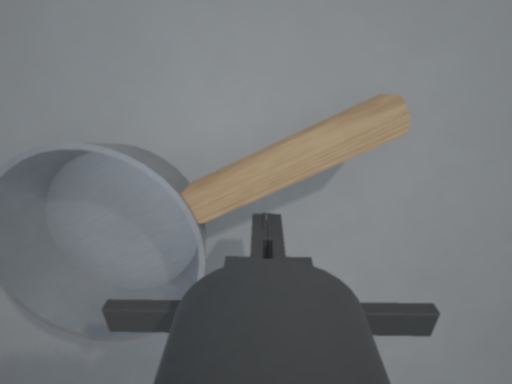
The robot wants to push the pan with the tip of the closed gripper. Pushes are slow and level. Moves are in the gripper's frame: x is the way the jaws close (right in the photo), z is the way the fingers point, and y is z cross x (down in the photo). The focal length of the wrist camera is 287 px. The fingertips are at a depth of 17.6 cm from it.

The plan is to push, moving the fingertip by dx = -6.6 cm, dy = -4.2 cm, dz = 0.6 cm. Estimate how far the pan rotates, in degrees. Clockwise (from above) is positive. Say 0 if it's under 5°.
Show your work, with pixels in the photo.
The push goes from [266, 226] to [150, 157].
In the photo, it goes mostly left.
The center of mass is at [128, 227]. Projected to the push's height, it's at [119, 236].
The push's line passes above the center of mass.
Pushing left, above the center of mass, turns it counterclockwise.
Answer: -39

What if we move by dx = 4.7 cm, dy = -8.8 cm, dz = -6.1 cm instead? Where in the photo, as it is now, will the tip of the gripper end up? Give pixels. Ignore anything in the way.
[441, 91]

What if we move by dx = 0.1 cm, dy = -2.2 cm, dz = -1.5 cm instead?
[269, 208]
